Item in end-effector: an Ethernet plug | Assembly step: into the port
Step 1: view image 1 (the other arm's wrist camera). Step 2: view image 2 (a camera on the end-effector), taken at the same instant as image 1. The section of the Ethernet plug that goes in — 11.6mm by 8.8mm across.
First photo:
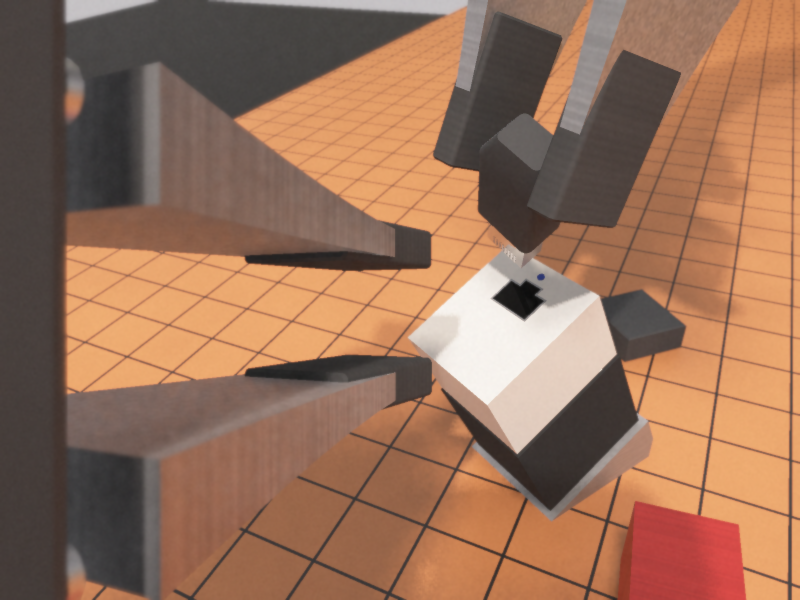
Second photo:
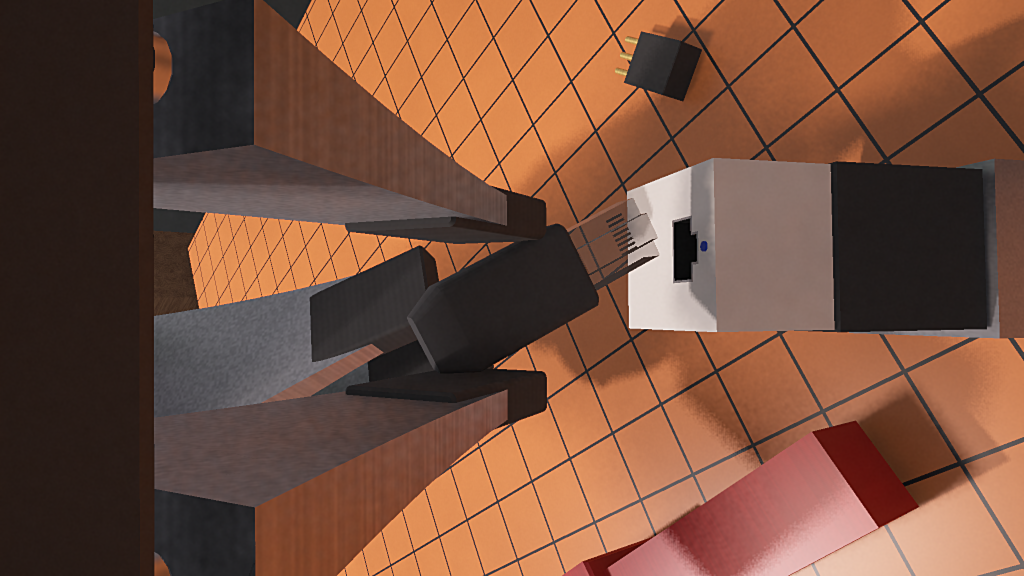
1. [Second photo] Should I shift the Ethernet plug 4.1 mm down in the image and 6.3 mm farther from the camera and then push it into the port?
No. Swing the Ethernet plug's tail end 27° up in the image and 3° farther from the camera, pivoting on its tip. Then make that move, and guide it straight in.
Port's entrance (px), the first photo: (517, 299)
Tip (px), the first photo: (513, 244)
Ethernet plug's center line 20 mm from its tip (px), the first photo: (519, 206)
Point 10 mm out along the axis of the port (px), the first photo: (506, 274)
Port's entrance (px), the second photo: (682, 250)
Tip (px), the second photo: (639, 227)
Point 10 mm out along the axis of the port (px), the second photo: (636, 249)
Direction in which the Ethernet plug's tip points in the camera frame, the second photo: [0.85, -0.46, 0.24]
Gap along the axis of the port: 12.5 mm
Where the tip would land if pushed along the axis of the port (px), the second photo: (699, 229)
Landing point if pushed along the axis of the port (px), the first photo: (526, 276)

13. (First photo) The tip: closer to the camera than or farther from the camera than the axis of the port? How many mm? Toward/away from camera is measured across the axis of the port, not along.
6.1 mm farther

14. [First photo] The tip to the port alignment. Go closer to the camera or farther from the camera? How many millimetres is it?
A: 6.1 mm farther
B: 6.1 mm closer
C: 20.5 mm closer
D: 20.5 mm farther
B
